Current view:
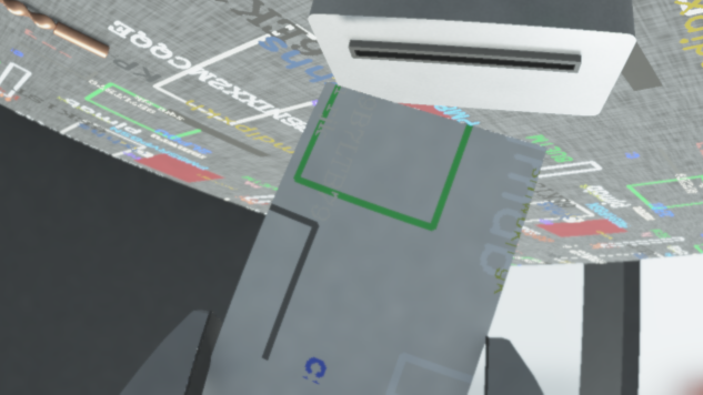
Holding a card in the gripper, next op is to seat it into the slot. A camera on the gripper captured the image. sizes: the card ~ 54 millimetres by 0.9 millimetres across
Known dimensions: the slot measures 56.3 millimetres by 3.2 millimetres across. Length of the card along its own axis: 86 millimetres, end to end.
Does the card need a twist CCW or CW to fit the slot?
It needs a 2° twist CW.

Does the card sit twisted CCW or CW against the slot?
It sits twisted 2° CCW.

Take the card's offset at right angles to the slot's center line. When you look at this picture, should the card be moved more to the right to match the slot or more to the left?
right

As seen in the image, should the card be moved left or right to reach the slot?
Right

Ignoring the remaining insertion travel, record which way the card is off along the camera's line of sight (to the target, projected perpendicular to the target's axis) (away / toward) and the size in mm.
Toward, 6.9 mm

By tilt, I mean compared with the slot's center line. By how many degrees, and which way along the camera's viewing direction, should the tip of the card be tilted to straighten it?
2° away from the camera

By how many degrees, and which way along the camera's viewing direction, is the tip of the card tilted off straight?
2° toward the camera

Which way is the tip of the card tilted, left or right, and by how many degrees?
Right, 14 degrees

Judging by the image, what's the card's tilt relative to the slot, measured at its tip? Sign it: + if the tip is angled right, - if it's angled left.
14°
